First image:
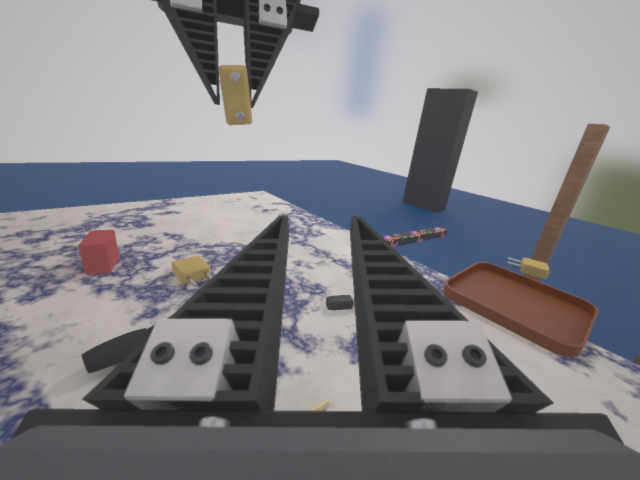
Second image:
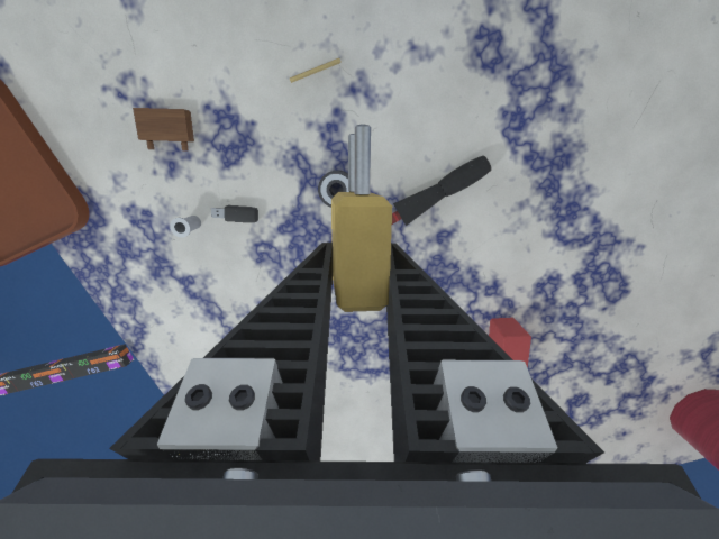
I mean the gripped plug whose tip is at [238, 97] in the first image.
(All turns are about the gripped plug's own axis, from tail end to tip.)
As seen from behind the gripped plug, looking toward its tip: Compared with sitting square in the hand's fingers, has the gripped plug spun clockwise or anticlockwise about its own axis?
Clockwise
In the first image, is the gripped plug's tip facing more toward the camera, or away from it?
Toward
